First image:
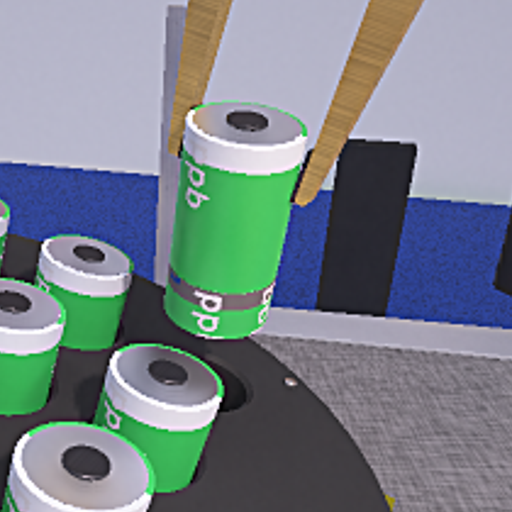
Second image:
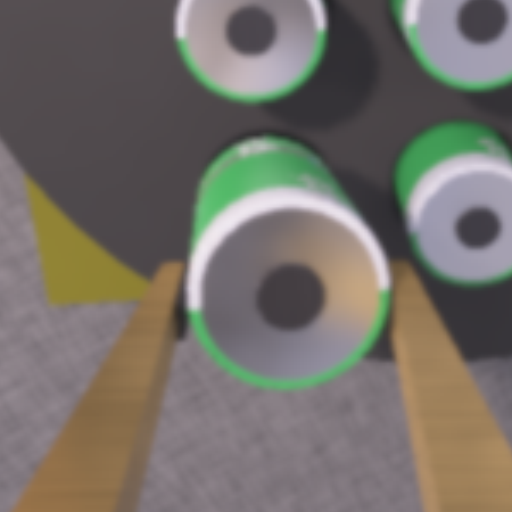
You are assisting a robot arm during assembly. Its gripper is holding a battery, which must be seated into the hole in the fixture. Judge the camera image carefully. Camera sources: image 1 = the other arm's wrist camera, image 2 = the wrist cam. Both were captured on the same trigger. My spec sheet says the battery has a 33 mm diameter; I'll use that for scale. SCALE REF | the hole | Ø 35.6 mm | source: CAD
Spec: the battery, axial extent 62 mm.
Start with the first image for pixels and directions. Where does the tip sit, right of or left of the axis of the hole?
left
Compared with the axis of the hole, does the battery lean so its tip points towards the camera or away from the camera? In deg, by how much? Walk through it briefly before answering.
If it were straight, the battery would be seen about 65° from end-on
It's seen about 57° from end-on
Its rear end leans 65 - 57 = 8° towards the camera, so its tip points away from the camera
=> away, 8°
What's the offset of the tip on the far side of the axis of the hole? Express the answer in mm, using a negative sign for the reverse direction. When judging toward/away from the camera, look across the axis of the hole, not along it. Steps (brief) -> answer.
The first image: tip at [215, 309], hole at [200, 378]
The second image: tip at [267, 207], hole at [271, 194]
Let g be the gap along the axis, d the offset away from the first image's camera, and s the offset to the right in the first image
s ≈ -2.8 mm
In the first image it looks 22.3 mm out along the axis: 0.87 g + 0.5 d = 22.3
In the second image it looks 3.0 mm out along the axis: 0.4 g + 0.87 d + 0.29 s = 3.0
Solving: g = 31.4 mm, d = -10.1 mm
=> -10.1
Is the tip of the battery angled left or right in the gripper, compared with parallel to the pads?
right
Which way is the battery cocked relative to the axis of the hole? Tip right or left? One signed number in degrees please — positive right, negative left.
8
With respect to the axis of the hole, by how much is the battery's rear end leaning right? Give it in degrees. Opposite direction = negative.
-8
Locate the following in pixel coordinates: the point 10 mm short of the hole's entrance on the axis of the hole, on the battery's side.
[208, 354]
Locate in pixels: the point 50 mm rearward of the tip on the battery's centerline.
[240, 161]
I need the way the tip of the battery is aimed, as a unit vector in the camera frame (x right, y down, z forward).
[-0.06, 0.76, 0.64]
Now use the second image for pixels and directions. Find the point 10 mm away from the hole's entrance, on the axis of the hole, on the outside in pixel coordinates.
[269, 210]
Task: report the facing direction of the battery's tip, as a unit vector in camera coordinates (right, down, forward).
[-0.12, -0.17, 0.98]
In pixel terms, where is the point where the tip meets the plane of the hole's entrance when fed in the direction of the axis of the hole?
[272, 159]
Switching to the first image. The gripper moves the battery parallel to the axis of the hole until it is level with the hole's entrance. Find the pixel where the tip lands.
[187, 389]
